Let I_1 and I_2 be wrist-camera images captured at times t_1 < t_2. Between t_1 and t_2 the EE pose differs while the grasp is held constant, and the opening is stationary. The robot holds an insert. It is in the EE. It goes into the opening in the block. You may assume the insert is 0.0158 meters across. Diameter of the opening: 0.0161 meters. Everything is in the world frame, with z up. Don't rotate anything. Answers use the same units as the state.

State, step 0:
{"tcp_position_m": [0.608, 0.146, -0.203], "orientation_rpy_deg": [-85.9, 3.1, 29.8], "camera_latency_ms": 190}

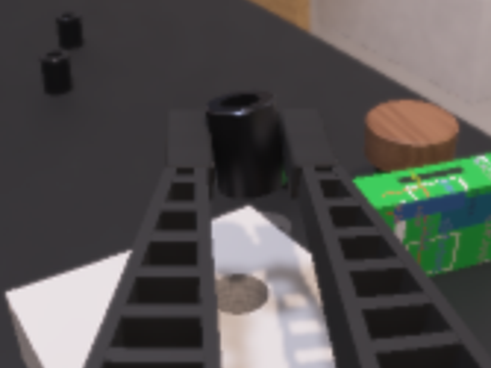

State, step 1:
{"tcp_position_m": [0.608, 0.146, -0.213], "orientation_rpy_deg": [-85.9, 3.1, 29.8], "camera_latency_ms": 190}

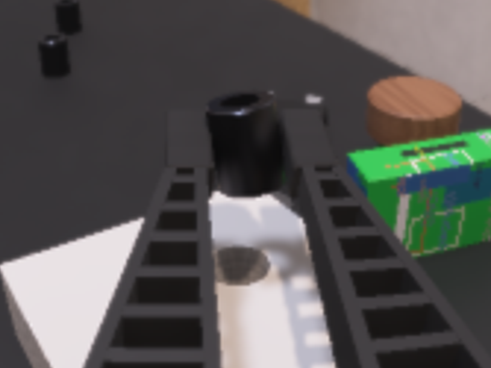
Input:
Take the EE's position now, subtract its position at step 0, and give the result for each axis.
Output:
[0.000, 0.000, -0.010]
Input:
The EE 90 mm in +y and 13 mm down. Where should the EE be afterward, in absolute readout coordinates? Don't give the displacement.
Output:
[0.608, 0.236, -0.226]
